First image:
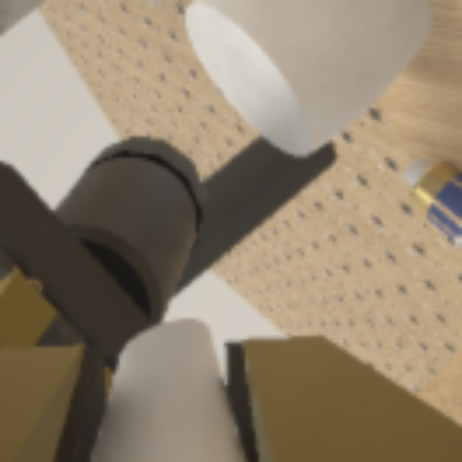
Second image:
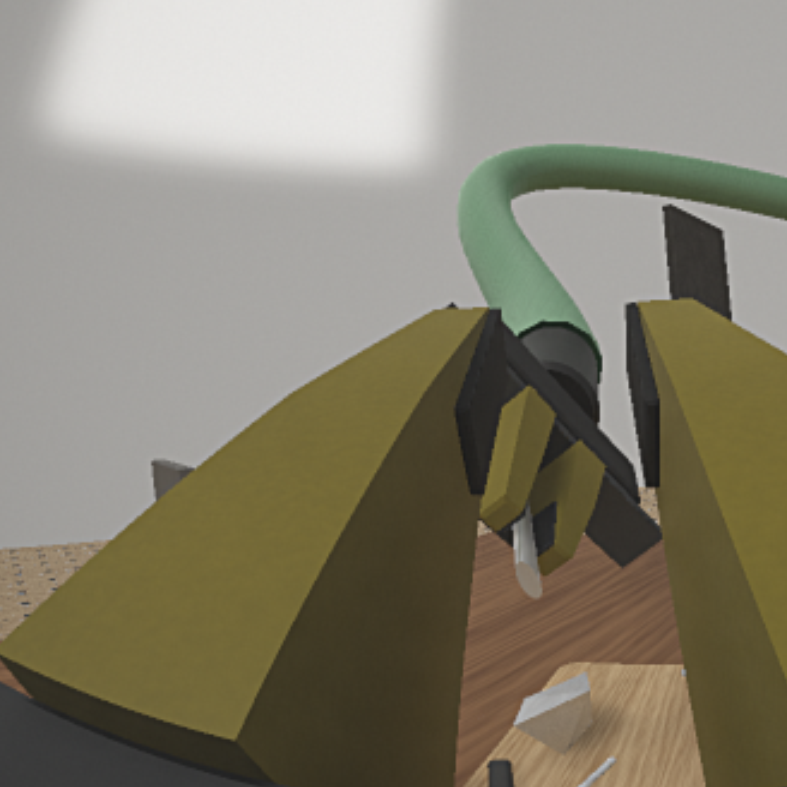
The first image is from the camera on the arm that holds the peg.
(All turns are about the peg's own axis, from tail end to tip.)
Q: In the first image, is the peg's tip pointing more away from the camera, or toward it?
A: Away
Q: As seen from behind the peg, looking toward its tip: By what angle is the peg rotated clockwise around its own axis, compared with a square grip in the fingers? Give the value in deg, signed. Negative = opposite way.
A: -19
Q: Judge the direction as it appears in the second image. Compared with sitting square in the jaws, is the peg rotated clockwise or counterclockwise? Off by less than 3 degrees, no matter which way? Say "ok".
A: Clockwise
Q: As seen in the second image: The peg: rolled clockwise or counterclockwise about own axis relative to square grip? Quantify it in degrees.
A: Clockwise, 19 degrees
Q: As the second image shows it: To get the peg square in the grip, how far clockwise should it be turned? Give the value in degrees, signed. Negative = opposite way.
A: -19
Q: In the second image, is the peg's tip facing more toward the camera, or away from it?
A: Toward
